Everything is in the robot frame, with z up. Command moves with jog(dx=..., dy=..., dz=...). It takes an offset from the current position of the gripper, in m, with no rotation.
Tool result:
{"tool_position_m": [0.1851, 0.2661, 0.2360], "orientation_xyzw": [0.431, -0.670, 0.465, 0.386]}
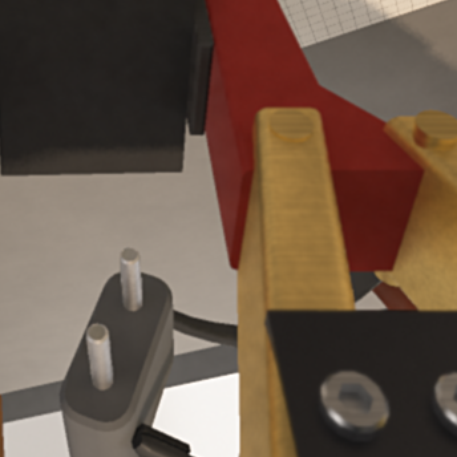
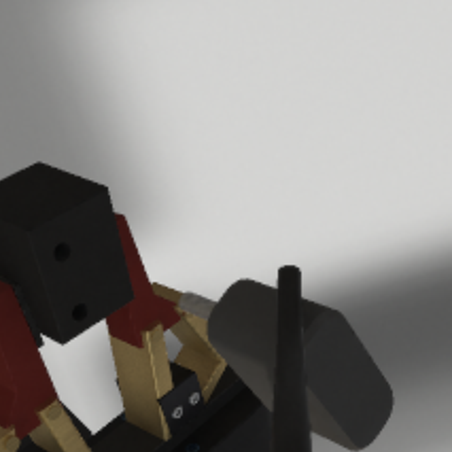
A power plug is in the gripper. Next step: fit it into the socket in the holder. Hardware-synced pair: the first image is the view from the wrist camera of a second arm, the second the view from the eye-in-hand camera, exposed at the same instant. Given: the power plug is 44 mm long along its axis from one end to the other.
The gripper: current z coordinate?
0.2360

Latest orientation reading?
[0.431, -0.670, 0.465, 0.386]
